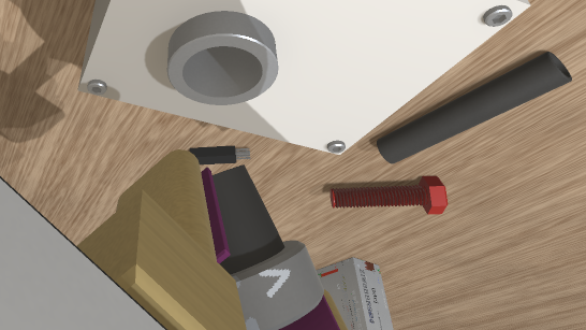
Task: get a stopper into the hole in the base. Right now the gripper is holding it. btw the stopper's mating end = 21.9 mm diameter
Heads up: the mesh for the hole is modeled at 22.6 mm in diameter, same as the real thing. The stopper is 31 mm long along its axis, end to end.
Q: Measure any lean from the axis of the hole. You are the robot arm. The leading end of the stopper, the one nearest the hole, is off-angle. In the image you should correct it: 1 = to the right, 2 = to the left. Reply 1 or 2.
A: 1

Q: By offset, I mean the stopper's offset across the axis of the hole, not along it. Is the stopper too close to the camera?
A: Yes.

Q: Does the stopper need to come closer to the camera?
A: No.

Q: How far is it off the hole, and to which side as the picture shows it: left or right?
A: 5.0 mm to the left

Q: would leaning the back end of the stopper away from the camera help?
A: no
